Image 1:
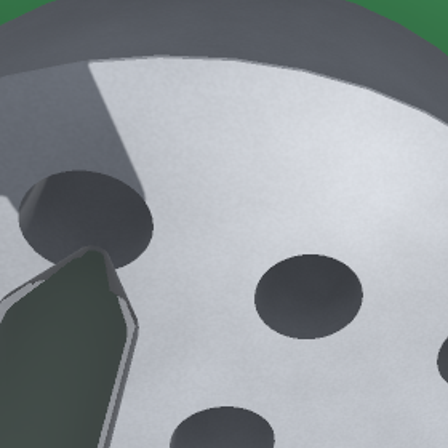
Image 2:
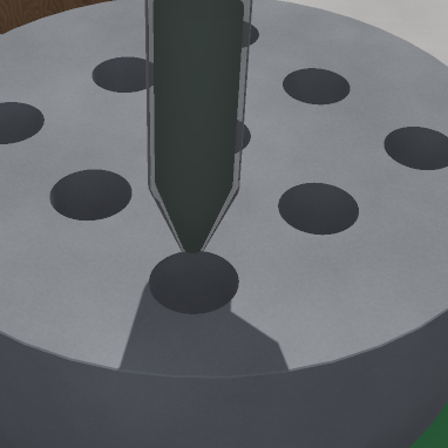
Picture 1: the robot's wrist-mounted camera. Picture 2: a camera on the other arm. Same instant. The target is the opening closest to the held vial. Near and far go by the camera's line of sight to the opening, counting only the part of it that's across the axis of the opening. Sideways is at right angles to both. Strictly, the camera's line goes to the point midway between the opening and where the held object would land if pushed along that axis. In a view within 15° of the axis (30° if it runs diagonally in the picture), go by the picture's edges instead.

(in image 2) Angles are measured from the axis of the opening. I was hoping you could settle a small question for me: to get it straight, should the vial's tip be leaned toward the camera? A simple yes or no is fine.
No
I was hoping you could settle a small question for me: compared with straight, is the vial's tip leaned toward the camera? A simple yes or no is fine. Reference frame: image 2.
Yes
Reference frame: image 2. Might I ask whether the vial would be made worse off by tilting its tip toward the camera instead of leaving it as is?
Yes
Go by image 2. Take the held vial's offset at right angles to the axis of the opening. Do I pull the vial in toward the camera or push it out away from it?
Pull it in toward the camera, 4 mm.
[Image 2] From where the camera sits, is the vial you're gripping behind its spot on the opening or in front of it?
Behind
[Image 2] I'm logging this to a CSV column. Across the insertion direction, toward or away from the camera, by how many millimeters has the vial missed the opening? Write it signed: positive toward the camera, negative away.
-4
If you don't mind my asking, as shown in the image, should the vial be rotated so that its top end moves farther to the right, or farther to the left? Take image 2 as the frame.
Its top end should move 2° farther to the left.
